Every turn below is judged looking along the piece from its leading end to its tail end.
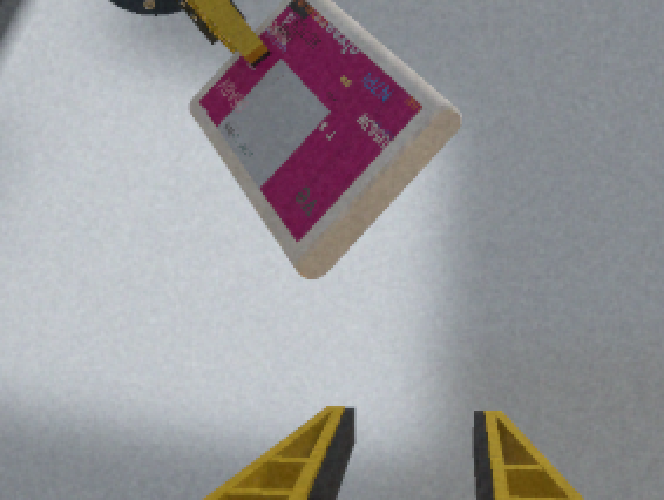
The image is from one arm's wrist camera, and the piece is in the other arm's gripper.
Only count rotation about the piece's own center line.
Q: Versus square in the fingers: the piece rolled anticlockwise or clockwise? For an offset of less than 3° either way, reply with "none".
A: Anticlockwise
